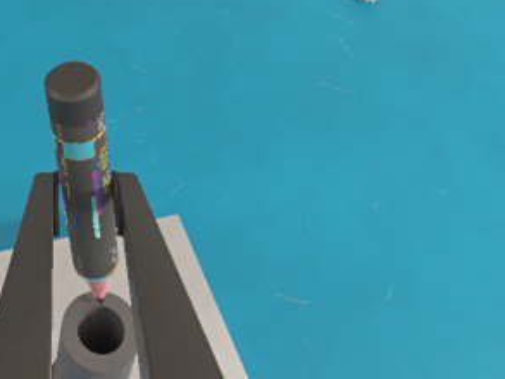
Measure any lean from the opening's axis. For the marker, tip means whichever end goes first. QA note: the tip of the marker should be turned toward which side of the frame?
Left
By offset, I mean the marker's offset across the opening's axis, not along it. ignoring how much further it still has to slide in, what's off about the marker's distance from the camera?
it's too far
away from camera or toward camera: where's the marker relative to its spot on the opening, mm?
away from camera, 7 mm
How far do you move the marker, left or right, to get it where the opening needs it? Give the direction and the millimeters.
2 mm right
